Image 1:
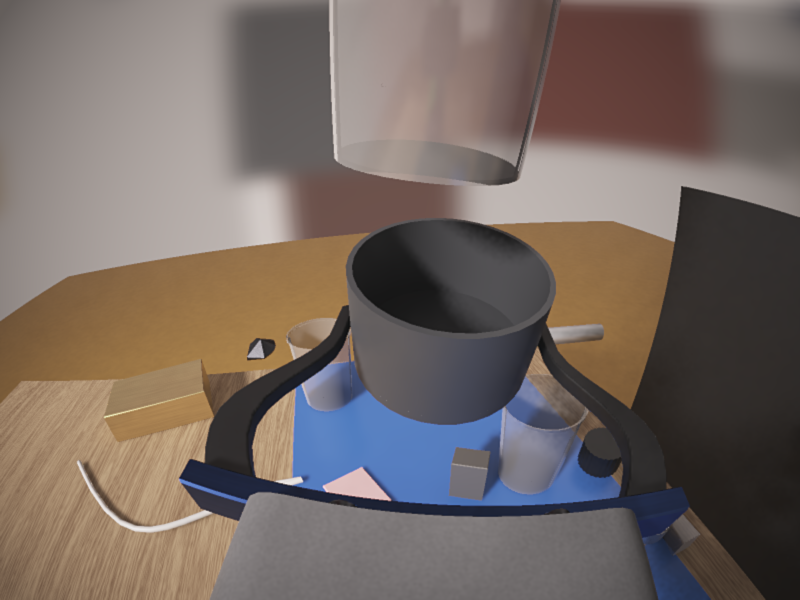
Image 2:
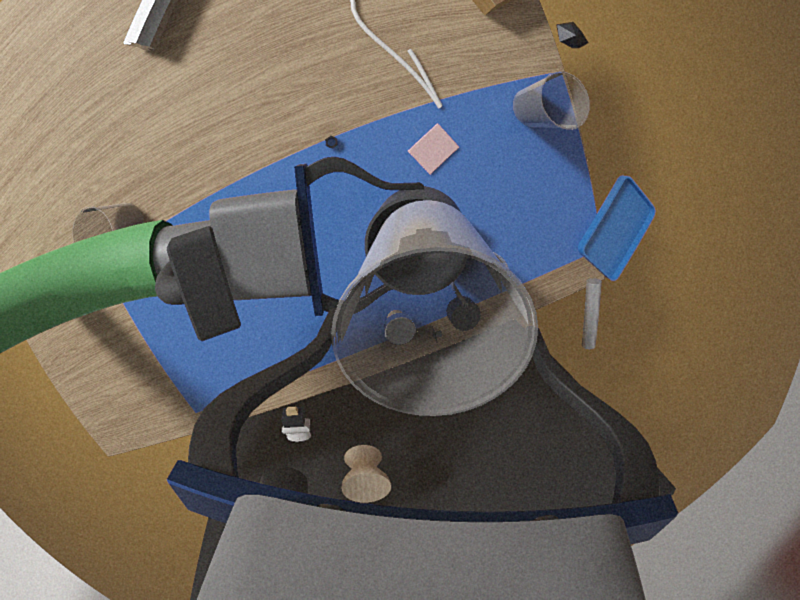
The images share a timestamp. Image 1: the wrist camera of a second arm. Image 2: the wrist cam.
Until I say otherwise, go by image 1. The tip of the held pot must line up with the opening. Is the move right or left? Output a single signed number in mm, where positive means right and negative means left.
9

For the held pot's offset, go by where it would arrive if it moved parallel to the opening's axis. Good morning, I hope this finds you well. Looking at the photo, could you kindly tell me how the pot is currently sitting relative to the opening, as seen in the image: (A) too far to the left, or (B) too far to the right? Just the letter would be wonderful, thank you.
A

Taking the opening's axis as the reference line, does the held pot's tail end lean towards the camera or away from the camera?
Away

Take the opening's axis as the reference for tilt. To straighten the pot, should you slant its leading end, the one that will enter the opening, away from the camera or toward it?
away

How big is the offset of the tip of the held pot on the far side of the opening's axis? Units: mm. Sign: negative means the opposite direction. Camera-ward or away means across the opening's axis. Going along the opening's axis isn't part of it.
7

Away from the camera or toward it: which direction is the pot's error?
Away from the camera.

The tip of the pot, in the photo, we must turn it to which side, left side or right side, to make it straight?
right

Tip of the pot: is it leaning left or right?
Left.
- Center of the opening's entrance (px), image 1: (452, 263)
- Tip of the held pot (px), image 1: (428, 158)
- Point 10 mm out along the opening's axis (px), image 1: (456, 232)
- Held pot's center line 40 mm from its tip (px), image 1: (443, 10)
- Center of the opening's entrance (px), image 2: (416, 247)
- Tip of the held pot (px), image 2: (427, 249)
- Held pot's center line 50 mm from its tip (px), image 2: (431, 301)
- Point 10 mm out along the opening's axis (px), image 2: (415, 253)
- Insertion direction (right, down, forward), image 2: [0.09, -0.44, 0.89]
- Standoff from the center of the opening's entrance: 28 mm
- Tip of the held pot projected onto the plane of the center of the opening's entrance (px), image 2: (428, 233)
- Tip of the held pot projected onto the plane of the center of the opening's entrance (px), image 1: (422, 248)
